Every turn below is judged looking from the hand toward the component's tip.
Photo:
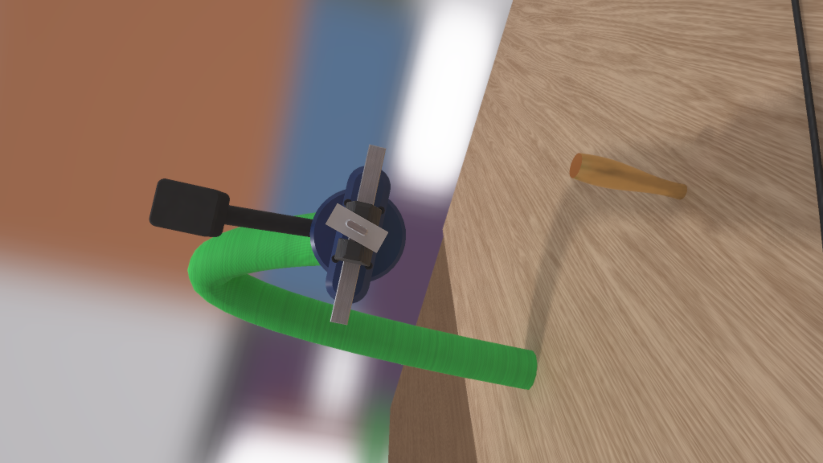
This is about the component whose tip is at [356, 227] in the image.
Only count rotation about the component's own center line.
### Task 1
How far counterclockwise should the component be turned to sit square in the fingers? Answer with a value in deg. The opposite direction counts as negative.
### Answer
-17.3
